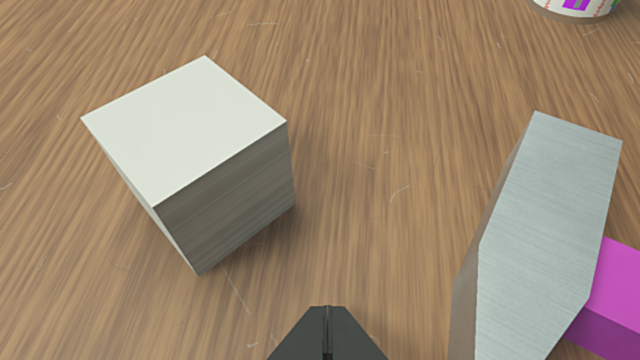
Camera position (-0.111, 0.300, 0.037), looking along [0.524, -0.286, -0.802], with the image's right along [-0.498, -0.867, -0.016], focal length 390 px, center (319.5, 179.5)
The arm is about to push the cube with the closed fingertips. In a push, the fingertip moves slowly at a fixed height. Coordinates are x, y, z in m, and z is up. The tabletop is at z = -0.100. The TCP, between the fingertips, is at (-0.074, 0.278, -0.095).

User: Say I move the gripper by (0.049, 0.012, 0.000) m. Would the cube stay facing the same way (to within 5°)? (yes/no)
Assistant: yes
